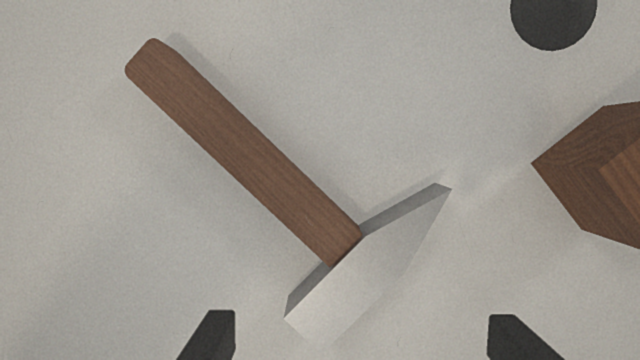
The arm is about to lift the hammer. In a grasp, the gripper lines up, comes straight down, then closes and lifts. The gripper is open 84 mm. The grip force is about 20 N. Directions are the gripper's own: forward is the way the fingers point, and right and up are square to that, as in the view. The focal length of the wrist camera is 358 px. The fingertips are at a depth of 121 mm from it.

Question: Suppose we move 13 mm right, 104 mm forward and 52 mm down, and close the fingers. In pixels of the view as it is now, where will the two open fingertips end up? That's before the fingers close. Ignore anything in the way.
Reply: (294, 322) and (425, 324)

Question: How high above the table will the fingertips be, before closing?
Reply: 5 mm

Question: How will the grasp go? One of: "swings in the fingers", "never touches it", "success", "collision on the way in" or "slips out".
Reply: slips out

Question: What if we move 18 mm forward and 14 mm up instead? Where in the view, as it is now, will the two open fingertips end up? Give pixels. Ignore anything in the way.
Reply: (248, 269) and (467, 273)

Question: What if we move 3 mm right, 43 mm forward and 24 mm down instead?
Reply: (264, 330) and (445, 333)

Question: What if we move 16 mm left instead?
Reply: (189, 328) and (437, 332)

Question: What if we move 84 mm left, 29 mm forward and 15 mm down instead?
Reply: (55, 322) and (253, 326)
